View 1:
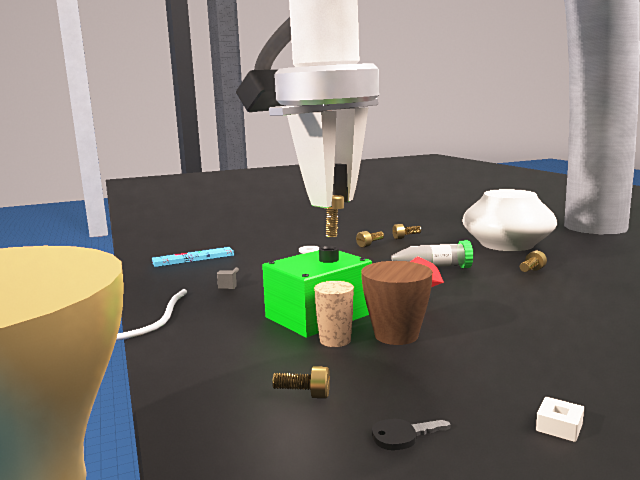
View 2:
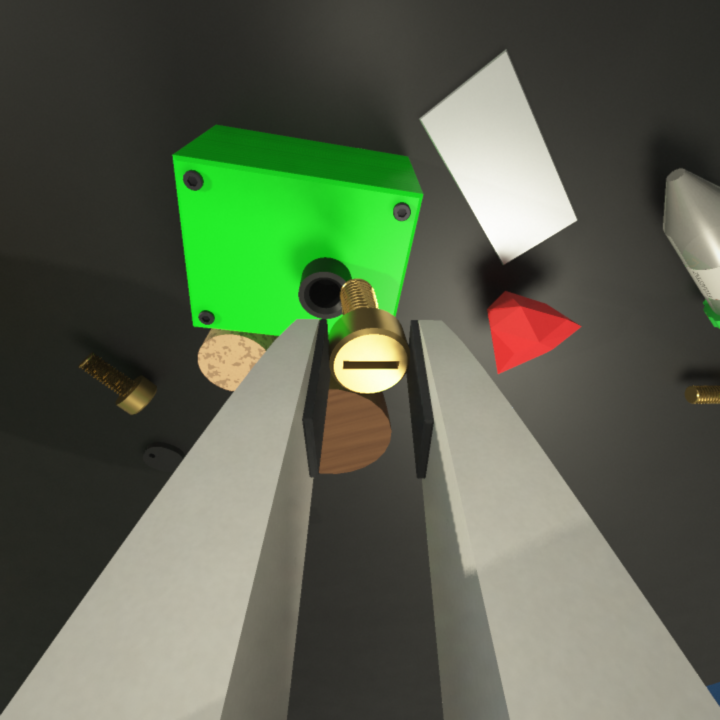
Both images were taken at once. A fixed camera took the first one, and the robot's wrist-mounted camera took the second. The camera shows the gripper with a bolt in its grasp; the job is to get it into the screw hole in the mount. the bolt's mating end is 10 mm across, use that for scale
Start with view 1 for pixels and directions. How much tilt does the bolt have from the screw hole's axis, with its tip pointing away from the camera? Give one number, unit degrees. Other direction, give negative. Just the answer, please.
-4
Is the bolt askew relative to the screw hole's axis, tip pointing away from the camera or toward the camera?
Toward
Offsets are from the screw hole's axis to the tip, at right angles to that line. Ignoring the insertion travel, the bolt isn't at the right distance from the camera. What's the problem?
It's too far from the camera.
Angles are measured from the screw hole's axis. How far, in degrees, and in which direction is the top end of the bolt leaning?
4° to the right
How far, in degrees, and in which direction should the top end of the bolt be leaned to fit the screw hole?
4° to the left
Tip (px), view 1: (331, 236)
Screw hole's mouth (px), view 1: (328, 248)
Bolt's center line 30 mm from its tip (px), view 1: (332, 200)
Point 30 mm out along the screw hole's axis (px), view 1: (327, 213)
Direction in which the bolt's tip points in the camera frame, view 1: [-0.03, 0.98, 0.19]
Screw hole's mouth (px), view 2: (325, 296)
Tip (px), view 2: (356, 292)
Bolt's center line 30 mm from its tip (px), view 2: (369, 354)
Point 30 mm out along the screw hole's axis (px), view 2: (318, 354)
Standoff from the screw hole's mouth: 8 mm
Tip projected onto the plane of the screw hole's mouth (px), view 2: (356, 280)
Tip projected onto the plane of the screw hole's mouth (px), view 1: (331, 244)
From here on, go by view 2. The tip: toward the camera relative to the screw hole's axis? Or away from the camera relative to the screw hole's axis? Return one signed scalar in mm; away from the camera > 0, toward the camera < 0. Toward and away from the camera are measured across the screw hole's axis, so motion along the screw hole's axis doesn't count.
-6
